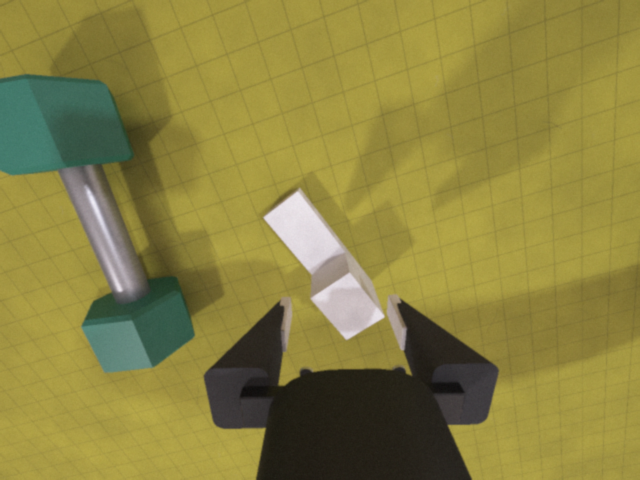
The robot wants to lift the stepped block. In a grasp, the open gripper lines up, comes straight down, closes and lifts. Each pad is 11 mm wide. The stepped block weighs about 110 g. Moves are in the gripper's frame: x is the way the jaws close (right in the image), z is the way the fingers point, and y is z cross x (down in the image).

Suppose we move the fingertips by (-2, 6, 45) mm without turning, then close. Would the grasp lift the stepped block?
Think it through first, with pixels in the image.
Open fingertips: (294, 281) and (371, 280)
Their height above the table: 27 mm
Way in: clear.
The fingers overlap it by 27 mm from their tips.
Width at the pads: 43 mm
Once gripped, the pads press on it about 10° from head-on.
Weight: about 110 g
Center of mass: (332, 270), 7 mm horizontally from the middle of where it's gripped
The pads can hold that.
Answer: Yes.
